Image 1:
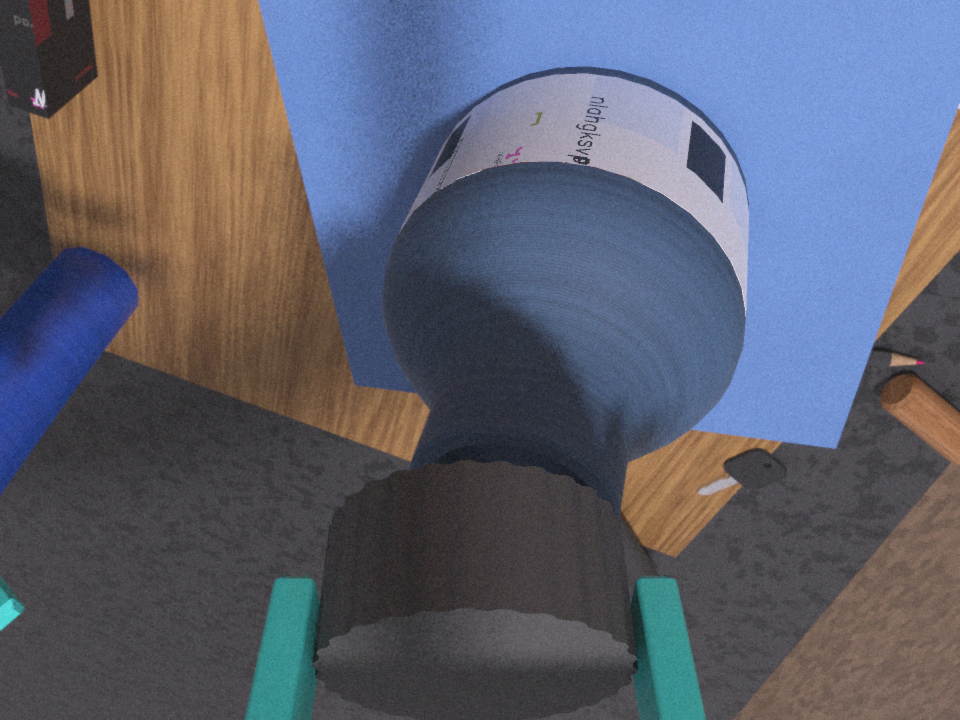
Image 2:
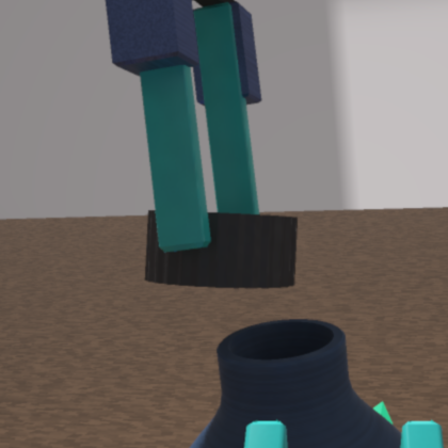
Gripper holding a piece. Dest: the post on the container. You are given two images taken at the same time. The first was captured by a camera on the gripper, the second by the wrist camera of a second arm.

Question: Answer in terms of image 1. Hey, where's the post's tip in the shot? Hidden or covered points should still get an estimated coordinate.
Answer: [511, 501]
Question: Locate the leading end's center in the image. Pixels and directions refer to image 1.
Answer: [475, 539]
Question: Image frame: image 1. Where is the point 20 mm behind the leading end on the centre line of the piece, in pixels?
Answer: [475, 654]
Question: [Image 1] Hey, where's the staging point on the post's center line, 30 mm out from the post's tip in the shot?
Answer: [476, 636]
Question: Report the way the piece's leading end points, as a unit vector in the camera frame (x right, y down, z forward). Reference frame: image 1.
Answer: [0.00, -0.77, 0.63]
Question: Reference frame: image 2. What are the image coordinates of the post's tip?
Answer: [281, 339]
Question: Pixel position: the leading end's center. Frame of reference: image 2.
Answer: [220, 282]
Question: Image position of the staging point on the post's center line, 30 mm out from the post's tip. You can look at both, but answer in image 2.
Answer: [272, 254]
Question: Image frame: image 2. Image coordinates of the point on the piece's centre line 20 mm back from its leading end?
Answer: [223, 223]
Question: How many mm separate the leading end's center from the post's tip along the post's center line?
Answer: 22 mm
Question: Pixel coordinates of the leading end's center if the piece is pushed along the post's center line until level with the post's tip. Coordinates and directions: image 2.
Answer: [227, 342]
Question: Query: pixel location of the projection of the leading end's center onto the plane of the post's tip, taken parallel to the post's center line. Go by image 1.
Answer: [502, 443]
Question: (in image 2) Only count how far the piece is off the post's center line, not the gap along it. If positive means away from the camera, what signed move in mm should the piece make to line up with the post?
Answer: -4 mm
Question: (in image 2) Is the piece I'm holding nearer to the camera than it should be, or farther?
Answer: It's farther than it should be.
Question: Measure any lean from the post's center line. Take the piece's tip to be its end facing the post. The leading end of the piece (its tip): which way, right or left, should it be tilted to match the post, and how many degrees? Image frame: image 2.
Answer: Right, 9°
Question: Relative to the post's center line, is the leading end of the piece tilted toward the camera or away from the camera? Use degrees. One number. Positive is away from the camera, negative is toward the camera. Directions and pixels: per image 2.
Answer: -12
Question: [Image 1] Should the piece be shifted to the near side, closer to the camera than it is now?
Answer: No
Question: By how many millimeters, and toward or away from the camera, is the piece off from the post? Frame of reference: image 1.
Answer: 18 mm toward the camera.
